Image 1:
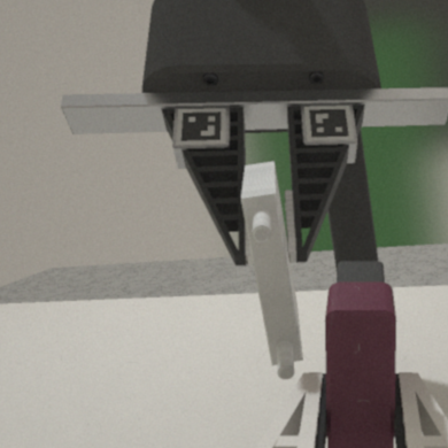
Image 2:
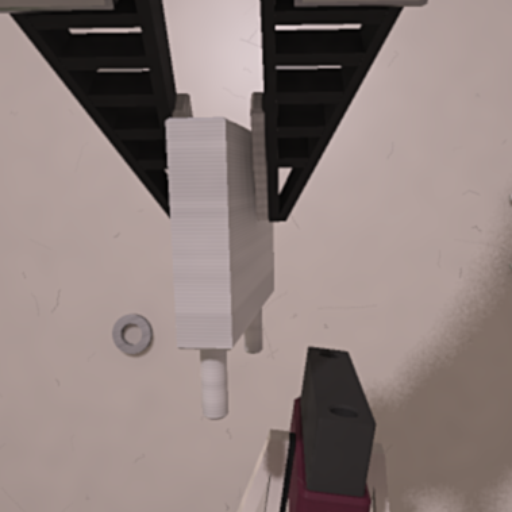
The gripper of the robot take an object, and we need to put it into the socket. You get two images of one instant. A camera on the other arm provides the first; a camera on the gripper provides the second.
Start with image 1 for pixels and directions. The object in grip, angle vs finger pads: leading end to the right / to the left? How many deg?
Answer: 0 degrees

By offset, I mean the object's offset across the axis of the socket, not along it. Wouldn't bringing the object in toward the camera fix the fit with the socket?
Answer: No

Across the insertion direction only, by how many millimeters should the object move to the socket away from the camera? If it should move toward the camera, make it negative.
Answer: +8.6 mm

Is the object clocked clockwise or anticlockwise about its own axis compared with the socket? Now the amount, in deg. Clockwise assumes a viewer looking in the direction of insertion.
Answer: 6 degrees clockwise

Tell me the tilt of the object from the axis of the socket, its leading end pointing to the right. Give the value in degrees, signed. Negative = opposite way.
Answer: 8

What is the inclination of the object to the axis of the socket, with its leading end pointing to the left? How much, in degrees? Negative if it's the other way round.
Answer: -8

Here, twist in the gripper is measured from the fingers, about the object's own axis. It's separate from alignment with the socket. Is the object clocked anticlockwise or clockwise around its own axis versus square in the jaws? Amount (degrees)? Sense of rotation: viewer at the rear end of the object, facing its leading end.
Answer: 6 degrees clockwise
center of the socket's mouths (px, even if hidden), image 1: (360, 352)
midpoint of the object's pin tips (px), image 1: (274, 307)
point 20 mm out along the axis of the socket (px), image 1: (360, 313)
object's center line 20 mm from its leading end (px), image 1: (273, 272)
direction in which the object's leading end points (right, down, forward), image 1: [0.14, 0.31, -0.94]
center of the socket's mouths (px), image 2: (335, 378)
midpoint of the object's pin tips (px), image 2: (237, 378)
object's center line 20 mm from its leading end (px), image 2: (234, 276)
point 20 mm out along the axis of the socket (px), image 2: (350, 287)
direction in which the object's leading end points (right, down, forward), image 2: [0.01, 0.98, 0.20]
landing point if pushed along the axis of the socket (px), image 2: (237, 384)
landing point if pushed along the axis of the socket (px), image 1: (273, 309)
